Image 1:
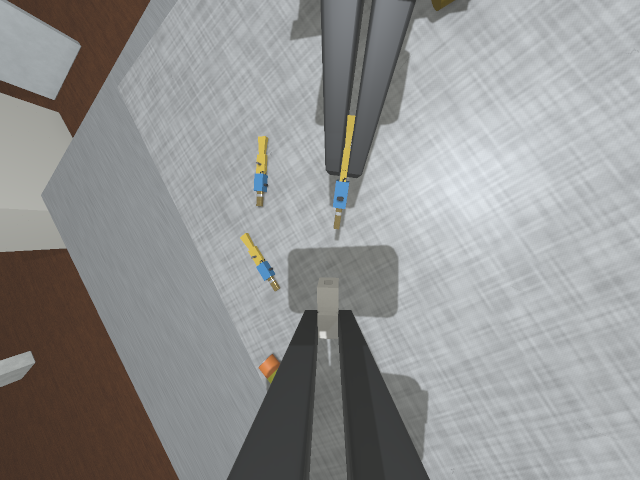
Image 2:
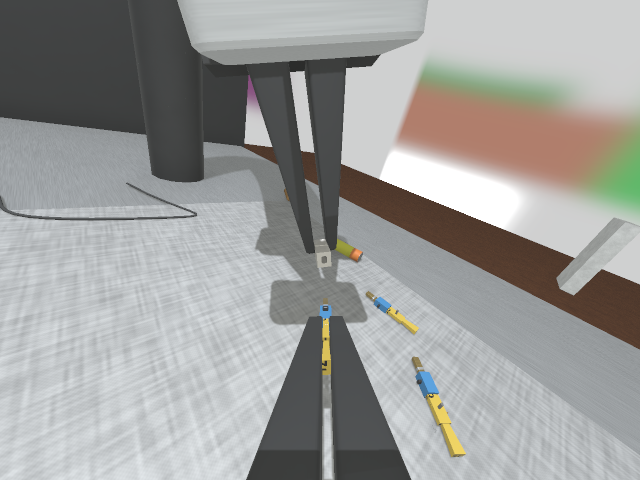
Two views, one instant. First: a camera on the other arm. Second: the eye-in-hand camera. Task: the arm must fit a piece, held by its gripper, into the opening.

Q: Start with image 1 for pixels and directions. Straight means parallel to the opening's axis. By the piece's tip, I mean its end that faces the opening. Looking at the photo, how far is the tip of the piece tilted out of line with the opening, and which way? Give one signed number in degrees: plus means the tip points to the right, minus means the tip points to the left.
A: -7°

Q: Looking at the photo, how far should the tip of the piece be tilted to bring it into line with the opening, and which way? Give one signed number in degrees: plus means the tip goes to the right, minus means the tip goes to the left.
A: 7°

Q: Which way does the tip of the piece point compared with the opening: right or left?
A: Left

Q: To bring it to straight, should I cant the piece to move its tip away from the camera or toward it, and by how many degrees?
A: Tip toward the camera, 7°

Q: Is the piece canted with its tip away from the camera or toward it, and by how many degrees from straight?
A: Tip away from the camera, 7°

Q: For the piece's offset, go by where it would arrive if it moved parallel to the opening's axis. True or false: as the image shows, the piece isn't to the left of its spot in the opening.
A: True

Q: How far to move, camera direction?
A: 18.2 mm toward the camera.
